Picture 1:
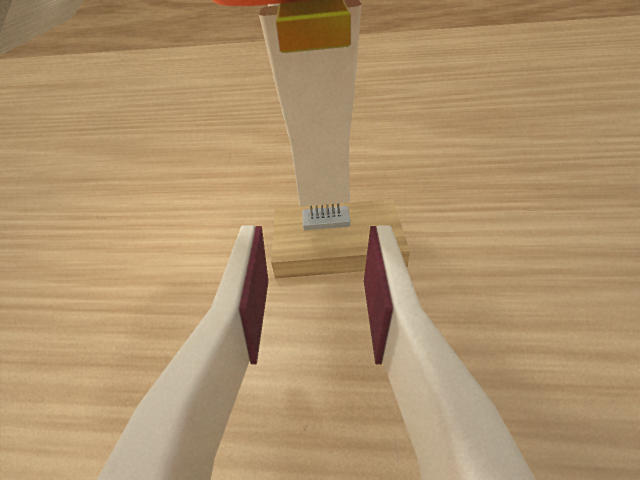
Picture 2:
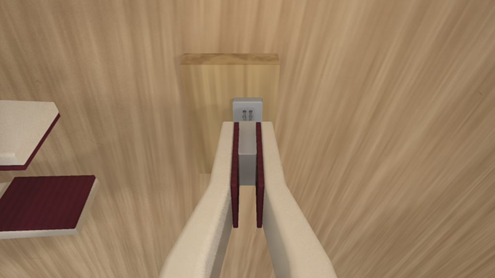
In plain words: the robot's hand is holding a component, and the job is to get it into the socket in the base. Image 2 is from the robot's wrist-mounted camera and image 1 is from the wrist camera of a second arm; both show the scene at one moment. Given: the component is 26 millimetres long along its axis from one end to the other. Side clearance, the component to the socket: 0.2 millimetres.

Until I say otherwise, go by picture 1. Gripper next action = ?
It's lined up and straight, so push it straight in.
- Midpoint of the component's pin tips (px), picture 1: (325, 213)
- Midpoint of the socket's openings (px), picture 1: (325, 214)
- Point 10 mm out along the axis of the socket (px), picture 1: (324, 197)
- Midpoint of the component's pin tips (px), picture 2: (247, 125)
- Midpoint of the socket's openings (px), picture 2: (247, 124)
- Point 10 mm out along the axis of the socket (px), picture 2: (247, 139)
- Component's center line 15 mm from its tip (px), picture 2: (247, 149)
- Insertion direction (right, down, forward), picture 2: [0.00, -0.65, 0.76]
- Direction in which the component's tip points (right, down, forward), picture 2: [0.00, -0.65, 0.76]
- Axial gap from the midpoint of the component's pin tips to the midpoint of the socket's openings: 1.2 mm
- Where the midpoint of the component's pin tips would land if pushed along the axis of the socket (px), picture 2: (247, 123)
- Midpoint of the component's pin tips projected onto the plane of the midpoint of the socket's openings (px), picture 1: (325, 215)
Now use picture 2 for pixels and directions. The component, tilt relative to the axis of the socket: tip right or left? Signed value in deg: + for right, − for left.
0
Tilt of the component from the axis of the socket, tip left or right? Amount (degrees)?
0°
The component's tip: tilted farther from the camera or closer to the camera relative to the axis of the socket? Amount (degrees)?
0°
